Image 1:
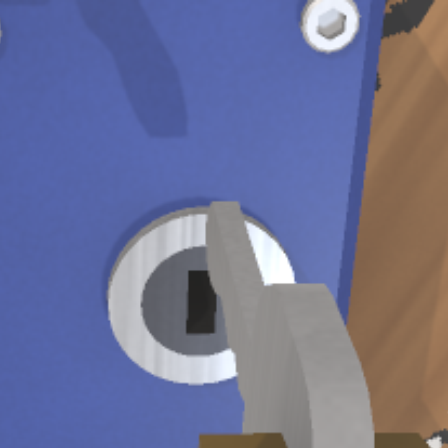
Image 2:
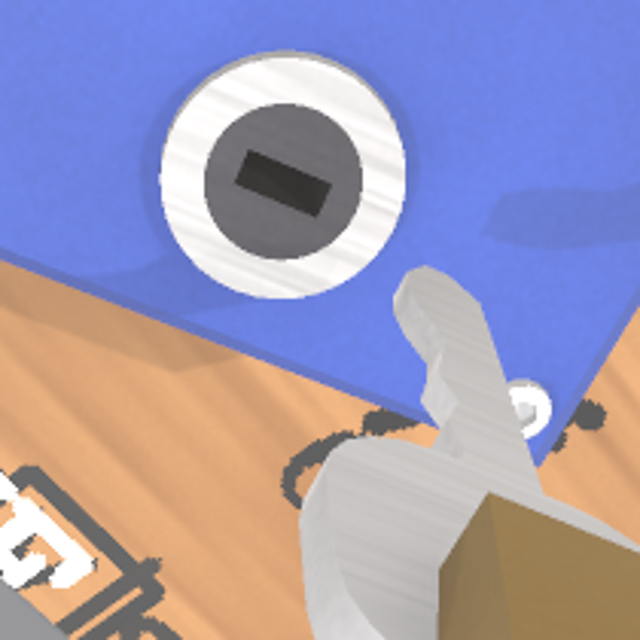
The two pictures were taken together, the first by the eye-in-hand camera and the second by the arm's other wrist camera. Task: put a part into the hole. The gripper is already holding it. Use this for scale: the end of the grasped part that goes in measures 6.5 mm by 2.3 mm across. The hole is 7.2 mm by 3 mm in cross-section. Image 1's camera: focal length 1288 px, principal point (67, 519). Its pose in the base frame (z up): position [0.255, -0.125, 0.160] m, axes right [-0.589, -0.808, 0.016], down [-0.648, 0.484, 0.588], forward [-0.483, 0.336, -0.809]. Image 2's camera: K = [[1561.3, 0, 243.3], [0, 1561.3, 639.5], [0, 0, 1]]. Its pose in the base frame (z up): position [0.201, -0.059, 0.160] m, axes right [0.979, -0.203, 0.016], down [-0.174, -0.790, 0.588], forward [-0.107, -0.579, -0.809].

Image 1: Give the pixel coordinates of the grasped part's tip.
(218, 222)
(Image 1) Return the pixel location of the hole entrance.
(201, 302)
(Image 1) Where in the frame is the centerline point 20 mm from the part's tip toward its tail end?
(246, 322)
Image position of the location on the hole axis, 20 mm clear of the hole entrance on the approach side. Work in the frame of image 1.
(224, 402)
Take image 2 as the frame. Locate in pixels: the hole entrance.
(283, 183)
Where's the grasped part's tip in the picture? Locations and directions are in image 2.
(429, 283)
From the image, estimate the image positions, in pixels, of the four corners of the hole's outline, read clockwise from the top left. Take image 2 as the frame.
(248, 148), (332, 184), (316, 218), (233, 183)
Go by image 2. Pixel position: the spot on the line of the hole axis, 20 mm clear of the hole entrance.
(294, 287)
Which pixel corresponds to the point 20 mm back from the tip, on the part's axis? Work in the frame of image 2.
(463, 405)
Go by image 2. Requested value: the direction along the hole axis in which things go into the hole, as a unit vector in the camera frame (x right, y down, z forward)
[-0.02, -0.59, 0.81]
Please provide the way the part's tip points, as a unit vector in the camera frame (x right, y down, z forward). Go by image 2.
[-0.02, -0.59, 0.81]
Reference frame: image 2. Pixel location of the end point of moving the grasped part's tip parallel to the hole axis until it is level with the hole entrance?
(418, 244)
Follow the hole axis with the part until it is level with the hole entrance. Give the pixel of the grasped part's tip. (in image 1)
(209, 190)
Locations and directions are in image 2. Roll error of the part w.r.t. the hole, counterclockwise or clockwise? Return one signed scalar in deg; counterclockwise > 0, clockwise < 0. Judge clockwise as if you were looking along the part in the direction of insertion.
-1
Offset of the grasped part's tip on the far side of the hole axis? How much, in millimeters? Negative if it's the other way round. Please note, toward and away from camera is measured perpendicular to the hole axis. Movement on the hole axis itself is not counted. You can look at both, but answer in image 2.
7
